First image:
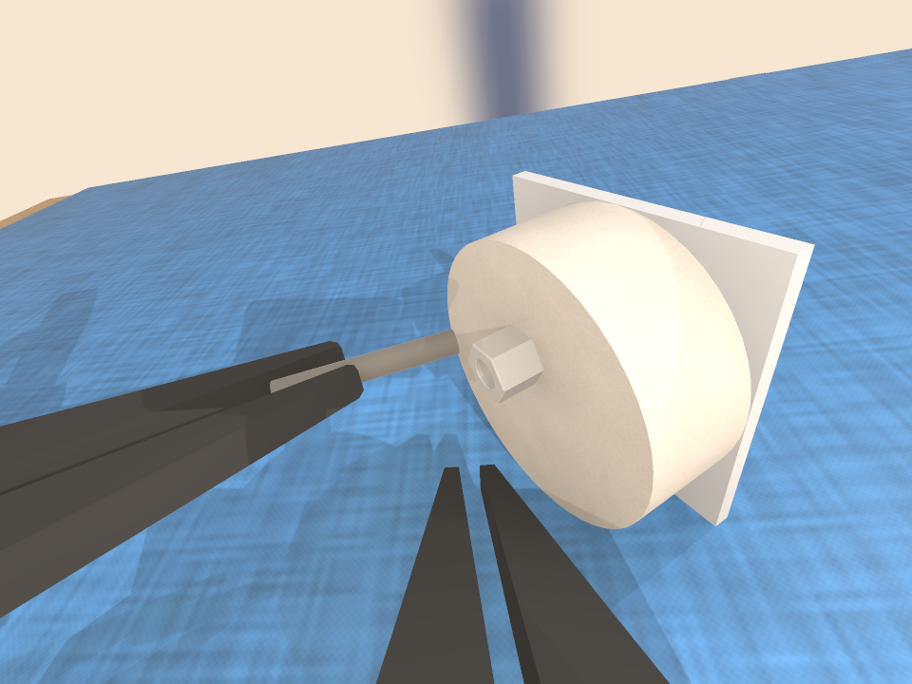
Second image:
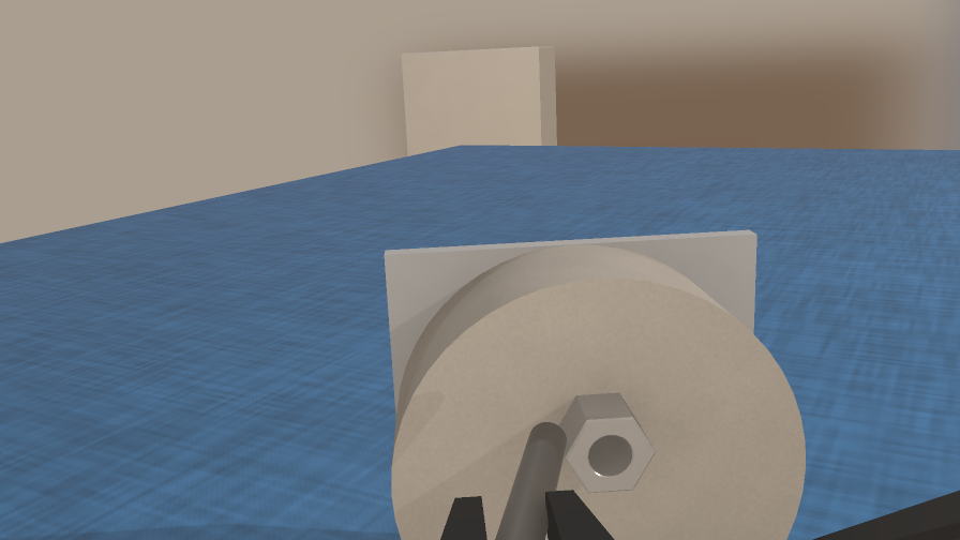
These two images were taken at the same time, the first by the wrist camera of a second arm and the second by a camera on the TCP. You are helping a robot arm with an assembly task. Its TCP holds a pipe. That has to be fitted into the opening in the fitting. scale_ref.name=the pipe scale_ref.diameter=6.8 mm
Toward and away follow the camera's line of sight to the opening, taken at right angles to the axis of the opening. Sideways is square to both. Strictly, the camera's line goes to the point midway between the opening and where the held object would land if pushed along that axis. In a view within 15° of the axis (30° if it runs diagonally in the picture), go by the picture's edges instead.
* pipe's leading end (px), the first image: (455, 341)
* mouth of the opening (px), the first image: (484, 374)
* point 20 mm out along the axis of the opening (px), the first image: (414, 410)
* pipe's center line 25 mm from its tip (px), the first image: (362, 368)
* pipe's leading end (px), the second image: (547, 439)
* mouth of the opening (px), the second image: (610, 456)
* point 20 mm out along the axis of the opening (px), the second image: (636, 512)
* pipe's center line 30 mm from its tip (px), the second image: (524, 525)
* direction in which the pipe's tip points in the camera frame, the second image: [0.19, -0.23, 0.95]
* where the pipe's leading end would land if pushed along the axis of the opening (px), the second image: (547, 437)
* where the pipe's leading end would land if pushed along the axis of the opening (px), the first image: (458, 339)

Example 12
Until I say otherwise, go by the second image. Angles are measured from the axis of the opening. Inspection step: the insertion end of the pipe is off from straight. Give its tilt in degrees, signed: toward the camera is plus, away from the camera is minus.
-5.3°

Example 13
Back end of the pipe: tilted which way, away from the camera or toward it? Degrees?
Toward the camera, 5.3°

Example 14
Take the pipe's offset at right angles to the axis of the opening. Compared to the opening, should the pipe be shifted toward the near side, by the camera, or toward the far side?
Toward the far side, 8 mm.

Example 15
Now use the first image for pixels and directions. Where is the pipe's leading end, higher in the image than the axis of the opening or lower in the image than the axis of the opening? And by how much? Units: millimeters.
higher, 11 mm

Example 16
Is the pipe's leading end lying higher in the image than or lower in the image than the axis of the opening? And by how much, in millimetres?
higher, 11 mm

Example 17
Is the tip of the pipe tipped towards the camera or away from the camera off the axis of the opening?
towards

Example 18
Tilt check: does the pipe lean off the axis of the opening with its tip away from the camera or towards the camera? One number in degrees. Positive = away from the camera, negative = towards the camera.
-10.4
